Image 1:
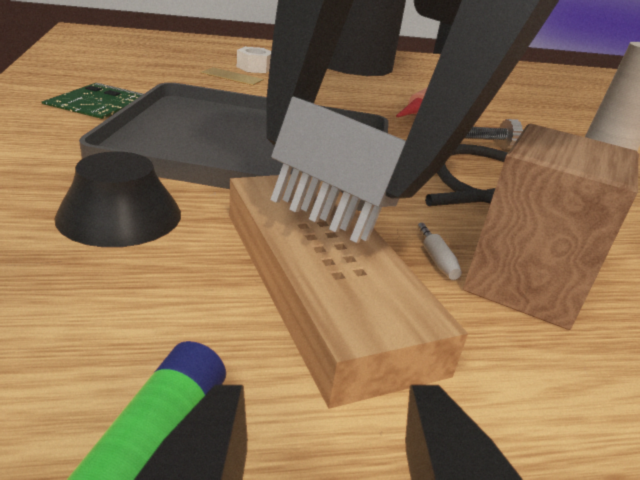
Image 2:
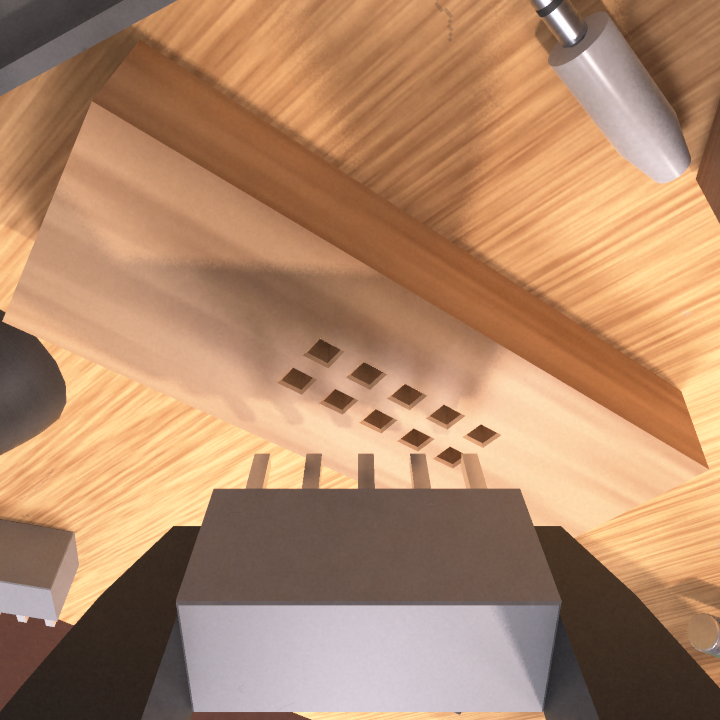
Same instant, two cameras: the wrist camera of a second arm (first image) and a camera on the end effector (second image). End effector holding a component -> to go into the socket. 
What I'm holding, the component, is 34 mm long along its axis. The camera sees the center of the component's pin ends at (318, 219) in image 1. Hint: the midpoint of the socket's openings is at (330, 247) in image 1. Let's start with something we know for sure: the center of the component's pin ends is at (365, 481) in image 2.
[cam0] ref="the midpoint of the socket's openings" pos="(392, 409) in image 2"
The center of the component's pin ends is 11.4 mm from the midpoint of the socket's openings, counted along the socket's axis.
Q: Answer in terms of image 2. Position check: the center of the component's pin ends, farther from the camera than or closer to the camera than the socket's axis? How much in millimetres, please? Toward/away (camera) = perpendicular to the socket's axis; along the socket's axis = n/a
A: Farther, 4.4 mm
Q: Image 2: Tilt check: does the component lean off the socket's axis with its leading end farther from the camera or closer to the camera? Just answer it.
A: Farther
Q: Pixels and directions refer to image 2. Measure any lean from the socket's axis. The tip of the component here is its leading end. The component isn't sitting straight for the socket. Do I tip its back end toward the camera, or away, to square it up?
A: Away
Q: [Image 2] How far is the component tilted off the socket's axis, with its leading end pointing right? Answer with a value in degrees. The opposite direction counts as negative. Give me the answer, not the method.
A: -3
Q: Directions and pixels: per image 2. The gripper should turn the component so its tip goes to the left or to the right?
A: So the tip goes to the right.
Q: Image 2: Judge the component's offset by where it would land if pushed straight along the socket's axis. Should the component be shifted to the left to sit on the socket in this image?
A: No
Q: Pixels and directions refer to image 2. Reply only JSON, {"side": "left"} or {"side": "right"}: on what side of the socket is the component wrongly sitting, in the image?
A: {"side": "left"}
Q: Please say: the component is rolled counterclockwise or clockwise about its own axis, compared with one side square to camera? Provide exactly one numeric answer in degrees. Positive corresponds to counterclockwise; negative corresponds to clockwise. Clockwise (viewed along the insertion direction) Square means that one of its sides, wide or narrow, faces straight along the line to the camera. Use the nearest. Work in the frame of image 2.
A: -1
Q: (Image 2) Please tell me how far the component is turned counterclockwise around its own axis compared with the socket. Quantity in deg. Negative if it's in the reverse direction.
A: 35
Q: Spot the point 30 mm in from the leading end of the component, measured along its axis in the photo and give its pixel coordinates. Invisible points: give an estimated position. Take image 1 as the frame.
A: (351, 134)
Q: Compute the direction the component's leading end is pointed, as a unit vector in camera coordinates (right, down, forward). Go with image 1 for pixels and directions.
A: [-0.35, 0.90, 0.26]
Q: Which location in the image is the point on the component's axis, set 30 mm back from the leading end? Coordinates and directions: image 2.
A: (367, 629)
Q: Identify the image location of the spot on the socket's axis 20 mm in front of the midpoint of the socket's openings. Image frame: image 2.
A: (387, 515)
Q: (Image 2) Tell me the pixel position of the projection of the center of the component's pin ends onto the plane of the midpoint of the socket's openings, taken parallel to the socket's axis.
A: (369, 424)
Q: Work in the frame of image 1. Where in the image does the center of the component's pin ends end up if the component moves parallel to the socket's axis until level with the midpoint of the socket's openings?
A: (315, 248)
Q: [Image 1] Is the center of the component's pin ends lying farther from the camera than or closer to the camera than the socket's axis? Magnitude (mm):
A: Closer, 2.1 mm
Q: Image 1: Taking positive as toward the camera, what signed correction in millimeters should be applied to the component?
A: -2.1 mm
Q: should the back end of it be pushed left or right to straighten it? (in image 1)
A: left
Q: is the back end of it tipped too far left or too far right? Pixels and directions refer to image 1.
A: right
